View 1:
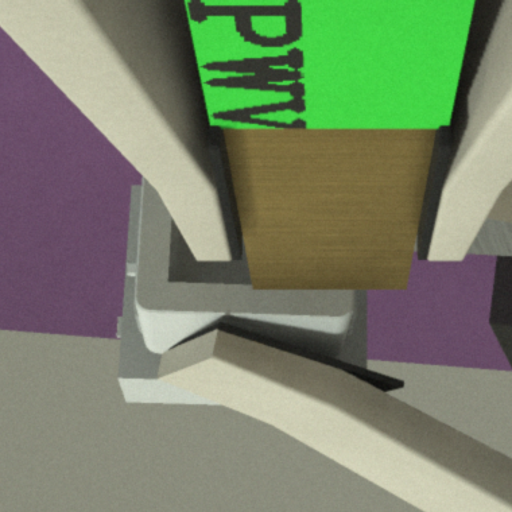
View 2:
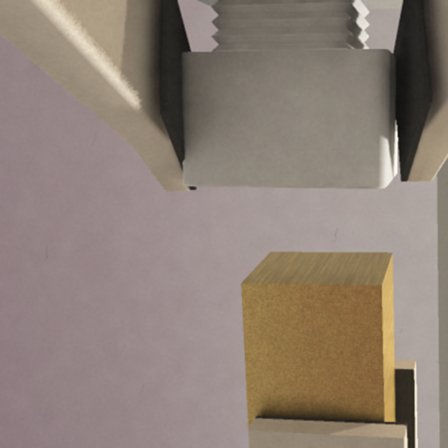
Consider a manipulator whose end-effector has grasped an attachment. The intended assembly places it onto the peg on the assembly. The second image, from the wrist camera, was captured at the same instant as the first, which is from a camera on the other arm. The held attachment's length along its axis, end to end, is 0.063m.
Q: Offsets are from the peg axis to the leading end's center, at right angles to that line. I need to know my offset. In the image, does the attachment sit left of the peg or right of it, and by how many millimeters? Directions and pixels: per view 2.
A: Left of it, 3.3 mm

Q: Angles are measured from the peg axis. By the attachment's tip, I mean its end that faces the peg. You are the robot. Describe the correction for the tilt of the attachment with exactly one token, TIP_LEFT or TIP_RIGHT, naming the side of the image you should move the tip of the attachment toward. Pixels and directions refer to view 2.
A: TIP_RIGHT

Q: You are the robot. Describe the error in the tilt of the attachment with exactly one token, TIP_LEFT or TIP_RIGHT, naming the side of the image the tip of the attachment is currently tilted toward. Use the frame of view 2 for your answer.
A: TIP_LEFT

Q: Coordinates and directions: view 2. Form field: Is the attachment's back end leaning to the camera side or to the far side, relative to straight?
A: The back end leans 4° to the far side.

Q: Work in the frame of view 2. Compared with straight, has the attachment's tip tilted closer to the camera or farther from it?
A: Closer to the camera.

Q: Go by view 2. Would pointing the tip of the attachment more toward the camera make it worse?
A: Yes

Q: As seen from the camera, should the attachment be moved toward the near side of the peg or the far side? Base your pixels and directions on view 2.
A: near

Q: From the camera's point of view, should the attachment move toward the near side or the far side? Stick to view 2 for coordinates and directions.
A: Toward the near side.

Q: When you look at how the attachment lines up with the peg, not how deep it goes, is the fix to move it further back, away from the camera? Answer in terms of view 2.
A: No
